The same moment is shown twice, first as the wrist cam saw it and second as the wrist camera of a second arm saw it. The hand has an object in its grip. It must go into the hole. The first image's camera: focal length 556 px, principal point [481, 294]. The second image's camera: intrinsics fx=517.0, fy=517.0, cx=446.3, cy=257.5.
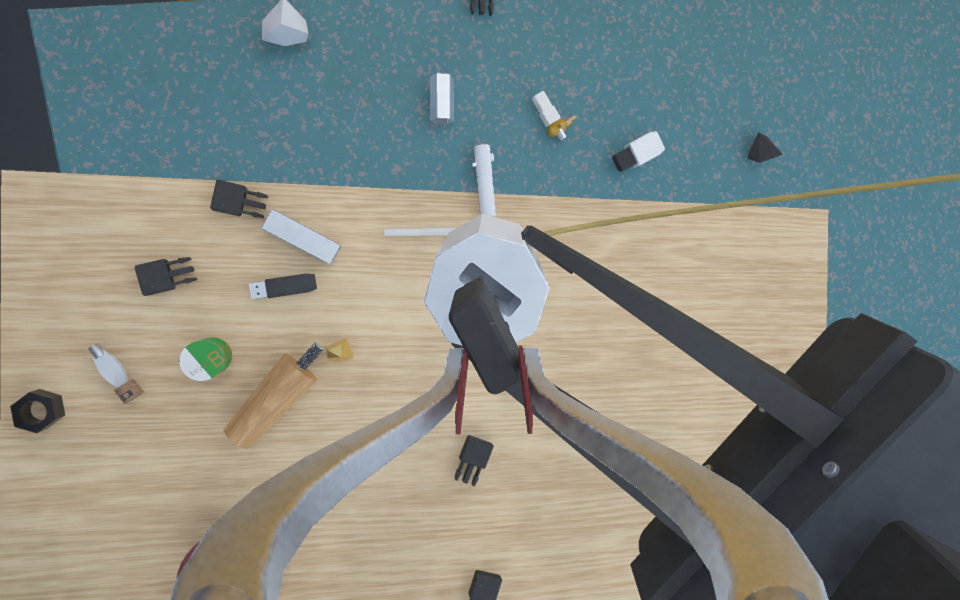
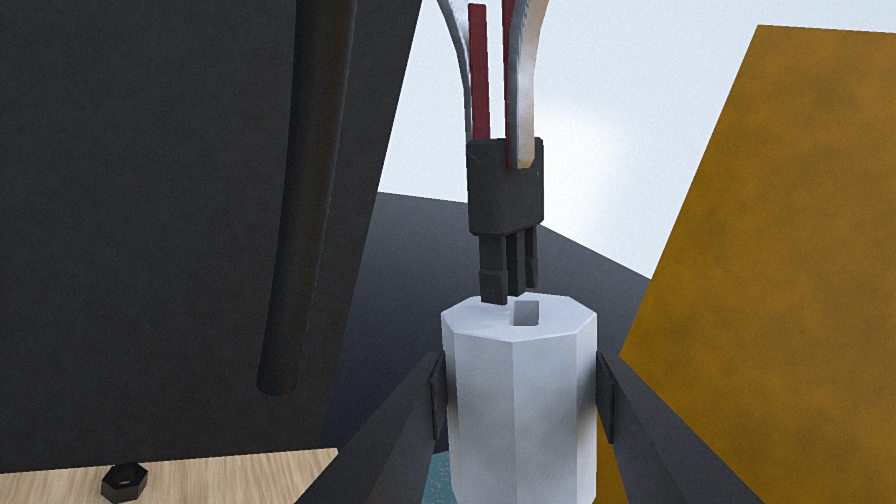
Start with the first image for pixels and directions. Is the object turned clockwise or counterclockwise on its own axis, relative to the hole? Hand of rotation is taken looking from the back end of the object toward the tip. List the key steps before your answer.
Across its tip, its midline runs from [477, 310] to [496, 301]
Matched to the hole, that would run from [480, 313] to [493, 297]
So it's rolled about 25° clockwise
Answer: clockwise

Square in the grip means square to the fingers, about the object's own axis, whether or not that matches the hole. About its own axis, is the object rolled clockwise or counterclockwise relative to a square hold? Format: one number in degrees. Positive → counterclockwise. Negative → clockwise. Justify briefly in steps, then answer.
Across its tip, its midline runs from [477, 310] to [496, 301]
Square in the fingers, that would run from [476, 305] to [497, 305]
So it's rolled about 26° counterclockwise
Answer: 26

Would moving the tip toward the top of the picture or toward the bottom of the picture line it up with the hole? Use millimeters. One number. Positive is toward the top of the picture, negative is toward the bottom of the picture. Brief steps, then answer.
Tip at [487, 305], hole at [490, 290]
Gap along the axis ≈ 5.0 mm
Pushed straight in, it lands at [487, 301]
Its miss has a component of 11.1 px toward the bottom of the picture
Scale that way ≈ 3.2 px/mm
Offset = 11.1 / 3.2 = 3.5 mm
Answer: 3.5

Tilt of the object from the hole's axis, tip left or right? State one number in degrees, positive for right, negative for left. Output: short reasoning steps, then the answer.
Tip at [487, 305]
30 mm back along its center line: [486, 338]
If it were straight, that would be at [485, 338]
The difference has a component of 0.9 px right
At about 4.12 px/mm, that's 0.9 / 4.12 = 0.2 mm
Its back end leans asin(0.2 / 30) = 0° that way
Answer: 0

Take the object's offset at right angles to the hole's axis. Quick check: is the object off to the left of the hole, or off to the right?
It's off to the left.

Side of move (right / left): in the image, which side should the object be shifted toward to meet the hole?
Right
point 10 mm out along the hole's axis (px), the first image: [489, 298]
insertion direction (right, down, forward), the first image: [0.03, -0.25, 0.97]
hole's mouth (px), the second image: [524, 312]
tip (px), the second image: [510, 294]
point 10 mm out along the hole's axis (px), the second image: [523, 272]
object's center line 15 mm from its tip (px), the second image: [508, 233]
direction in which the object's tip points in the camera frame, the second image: [0.05, 0.98, 0.21]
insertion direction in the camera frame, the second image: [0.06, 0.98, 0.21]
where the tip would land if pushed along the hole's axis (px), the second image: [511, 313]

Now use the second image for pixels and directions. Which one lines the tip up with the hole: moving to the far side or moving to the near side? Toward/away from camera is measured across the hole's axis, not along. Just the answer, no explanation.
far side
